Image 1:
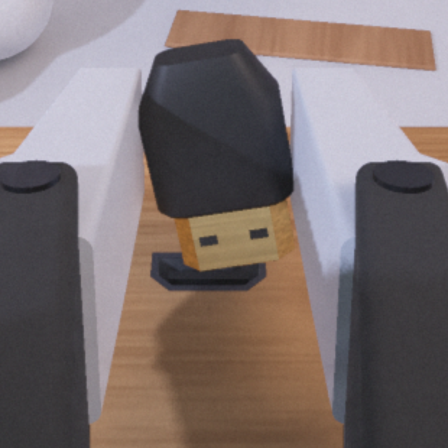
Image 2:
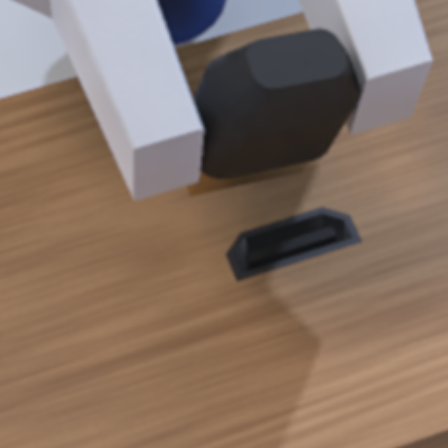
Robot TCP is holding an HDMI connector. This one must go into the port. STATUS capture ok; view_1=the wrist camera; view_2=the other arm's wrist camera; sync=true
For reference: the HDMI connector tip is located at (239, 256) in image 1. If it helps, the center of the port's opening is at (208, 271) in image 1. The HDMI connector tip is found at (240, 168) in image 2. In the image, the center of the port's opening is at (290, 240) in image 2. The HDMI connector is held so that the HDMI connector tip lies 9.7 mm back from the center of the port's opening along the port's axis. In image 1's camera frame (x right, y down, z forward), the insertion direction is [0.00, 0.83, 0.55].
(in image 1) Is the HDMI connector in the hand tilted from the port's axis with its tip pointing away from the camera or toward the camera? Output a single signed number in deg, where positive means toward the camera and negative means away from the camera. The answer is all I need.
+16
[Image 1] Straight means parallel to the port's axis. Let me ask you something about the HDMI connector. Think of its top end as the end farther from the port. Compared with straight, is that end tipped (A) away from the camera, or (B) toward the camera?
A
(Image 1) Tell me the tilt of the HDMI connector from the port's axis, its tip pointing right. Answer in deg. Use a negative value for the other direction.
+11
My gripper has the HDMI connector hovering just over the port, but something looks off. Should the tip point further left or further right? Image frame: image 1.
Further left.
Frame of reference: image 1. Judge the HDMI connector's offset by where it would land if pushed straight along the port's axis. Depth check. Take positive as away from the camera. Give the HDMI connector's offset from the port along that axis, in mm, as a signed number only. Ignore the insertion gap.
-5.4
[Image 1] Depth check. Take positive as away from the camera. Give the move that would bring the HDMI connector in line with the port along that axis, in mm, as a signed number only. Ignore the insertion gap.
+5.4
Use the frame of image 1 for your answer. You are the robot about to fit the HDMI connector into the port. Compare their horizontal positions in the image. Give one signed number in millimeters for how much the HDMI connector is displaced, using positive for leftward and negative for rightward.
-4.1 mm
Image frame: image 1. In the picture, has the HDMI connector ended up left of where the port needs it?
No
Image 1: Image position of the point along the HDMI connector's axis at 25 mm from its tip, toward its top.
(202, 73)
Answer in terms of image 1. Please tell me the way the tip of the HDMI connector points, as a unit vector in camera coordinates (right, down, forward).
[0.18, 0.94, 0.30]
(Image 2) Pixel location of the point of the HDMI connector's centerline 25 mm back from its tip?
(290, 69)
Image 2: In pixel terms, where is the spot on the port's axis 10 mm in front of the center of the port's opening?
(288, 192)
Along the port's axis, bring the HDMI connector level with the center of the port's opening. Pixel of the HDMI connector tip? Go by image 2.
(244, 215)
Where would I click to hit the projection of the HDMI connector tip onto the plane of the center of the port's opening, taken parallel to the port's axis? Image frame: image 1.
(238, 304)
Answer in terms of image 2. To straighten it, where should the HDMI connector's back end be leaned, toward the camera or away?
It should be leaned away from the camera.
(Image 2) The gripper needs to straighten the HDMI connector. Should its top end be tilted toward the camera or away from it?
away
